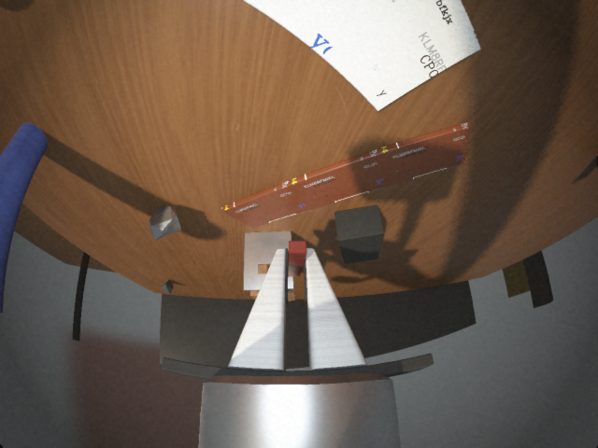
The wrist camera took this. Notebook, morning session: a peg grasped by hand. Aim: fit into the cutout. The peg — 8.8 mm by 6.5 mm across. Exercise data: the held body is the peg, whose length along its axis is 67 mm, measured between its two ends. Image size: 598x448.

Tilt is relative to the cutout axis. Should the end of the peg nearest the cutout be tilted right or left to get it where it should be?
right
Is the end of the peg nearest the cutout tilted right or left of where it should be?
left
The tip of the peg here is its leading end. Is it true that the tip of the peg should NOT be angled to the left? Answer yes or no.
yes
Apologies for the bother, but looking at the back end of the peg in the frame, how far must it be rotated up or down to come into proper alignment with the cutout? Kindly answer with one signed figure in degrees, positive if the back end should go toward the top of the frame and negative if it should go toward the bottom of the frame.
+3°
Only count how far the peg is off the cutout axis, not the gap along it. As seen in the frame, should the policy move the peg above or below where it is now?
Above
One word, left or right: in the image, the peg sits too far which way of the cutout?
right
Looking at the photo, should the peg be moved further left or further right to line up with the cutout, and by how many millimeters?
Further left, 22.2 mm
